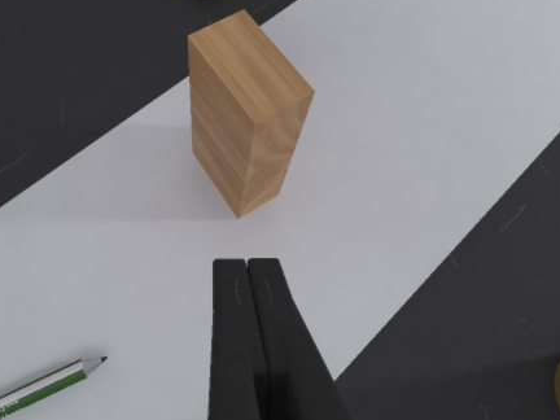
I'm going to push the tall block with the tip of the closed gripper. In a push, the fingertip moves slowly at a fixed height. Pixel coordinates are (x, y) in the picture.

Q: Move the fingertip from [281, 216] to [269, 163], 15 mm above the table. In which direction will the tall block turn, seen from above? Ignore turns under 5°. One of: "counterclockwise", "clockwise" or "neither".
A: counterclockwise

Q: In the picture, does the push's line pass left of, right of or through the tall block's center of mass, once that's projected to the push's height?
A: Right of it

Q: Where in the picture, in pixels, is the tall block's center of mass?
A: [240, 128]

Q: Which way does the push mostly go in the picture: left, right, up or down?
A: up
